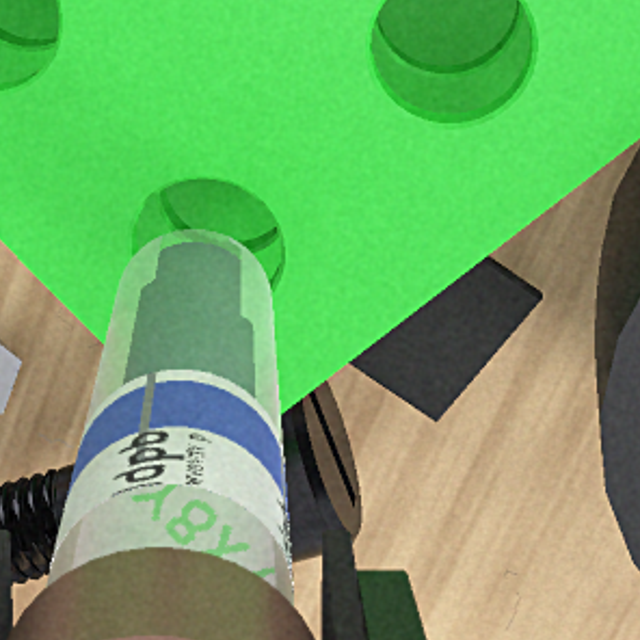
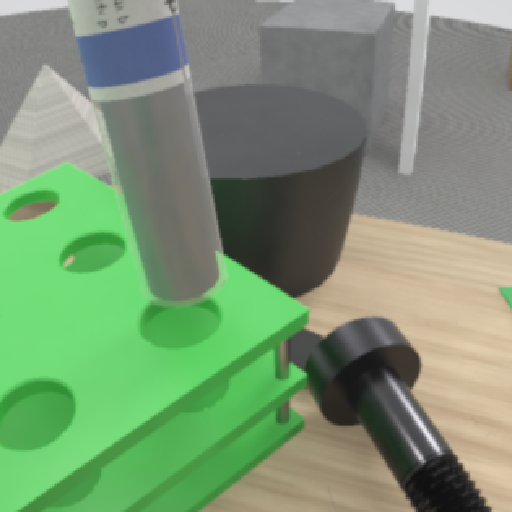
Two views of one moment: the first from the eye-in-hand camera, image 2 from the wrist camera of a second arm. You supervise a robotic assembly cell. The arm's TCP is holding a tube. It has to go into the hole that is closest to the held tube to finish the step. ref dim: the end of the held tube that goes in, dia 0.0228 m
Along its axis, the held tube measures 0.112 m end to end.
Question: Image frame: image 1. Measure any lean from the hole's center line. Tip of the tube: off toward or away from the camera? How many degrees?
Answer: Away, 6.9°

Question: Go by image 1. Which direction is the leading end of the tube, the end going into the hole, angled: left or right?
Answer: left

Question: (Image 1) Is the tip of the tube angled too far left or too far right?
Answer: Too far left

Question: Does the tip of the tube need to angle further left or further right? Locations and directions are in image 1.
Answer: Further right

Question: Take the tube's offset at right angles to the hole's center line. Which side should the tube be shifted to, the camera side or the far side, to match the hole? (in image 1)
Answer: The camera side, 3 mm.
